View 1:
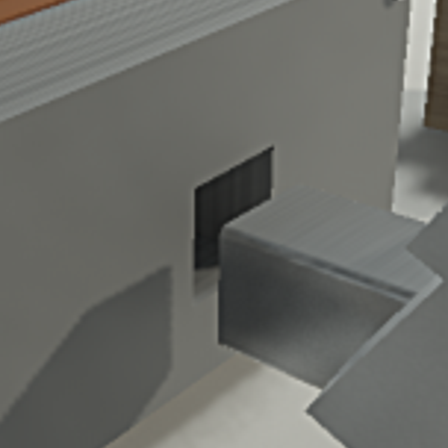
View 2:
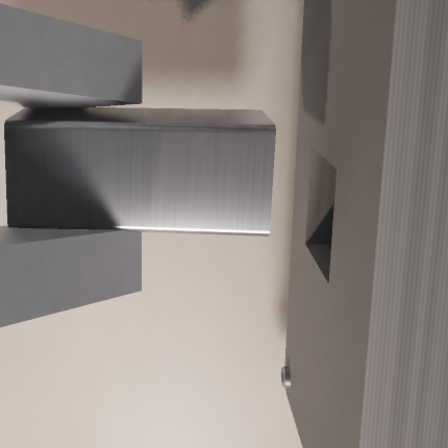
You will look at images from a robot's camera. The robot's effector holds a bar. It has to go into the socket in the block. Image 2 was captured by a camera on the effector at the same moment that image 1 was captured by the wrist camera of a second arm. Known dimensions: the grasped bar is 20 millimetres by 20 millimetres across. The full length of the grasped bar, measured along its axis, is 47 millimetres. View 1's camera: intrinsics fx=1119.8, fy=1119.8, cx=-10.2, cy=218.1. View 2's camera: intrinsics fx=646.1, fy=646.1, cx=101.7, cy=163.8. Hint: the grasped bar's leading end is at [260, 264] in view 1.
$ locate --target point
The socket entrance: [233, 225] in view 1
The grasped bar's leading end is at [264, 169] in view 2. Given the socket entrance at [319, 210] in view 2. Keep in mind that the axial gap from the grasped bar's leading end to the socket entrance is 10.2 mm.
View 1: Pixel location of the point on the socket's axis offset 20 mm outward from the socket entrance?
[347, 263]
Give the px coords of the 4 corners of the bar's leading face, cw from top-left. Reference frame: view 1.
[219, 227], [302, 181], [295, 296], [217, 348]
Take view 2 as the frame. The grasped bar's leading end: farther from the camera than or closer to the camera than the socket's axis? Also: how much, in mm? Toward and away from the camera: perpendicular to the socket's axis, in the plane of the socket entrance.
closer, 1.8 mm
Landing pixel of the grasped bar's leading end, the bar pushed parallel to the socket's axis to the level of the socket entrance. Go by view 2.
[321, 170]
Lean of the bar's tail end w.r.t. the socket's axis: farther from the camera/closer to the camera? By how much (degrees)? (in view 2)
closer, 0.1°
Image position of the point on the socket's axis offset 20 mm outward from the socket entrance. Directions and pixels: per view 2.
[210, 208]
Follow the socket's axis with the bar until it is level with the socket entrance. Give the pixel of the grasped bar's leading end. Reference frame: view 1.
[204, 244]
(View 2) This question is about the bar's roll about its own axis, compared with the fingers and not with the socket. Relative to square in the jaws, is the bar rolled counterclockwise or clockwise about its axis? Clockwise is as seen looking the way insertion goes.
clockwise
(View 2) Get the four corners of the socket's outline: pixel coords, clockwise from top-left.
[311, 145], [336, 169], [328, 284], [305, 244]
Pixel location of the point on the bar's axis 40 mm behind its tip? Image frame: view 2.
[52, 164]
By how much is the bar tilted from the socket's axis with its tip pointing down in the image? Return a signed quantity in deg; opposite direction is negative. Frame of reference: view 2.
0.8
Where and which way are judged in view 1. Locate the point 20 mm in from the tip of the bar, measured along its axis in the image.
[383, 309]
